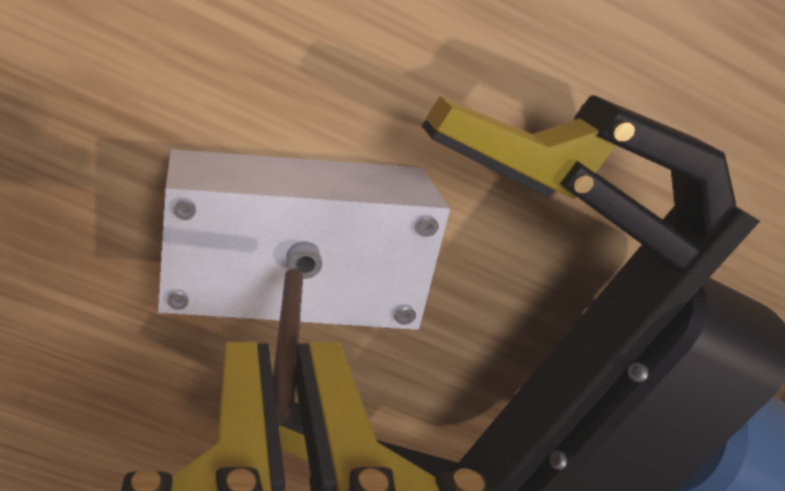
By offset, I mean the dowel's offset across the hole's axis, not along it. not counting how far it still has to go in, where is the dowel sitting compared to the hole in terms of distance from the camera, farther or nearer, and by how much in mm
nearer, 2.8 mm

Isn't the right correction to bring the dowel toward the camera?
No

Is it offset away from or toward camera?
Toward

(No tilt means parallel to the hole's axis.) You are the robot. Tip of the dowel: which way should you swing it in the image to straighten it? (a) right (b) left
b

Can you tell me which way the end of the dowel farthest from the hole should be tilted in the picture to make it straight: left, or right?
Right

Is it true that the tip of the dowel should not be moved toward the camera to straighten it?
No

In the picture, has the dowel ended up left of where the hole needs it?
Yes

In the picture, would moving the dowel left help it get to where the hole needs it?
No

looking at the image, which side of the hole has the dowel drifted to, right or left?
left
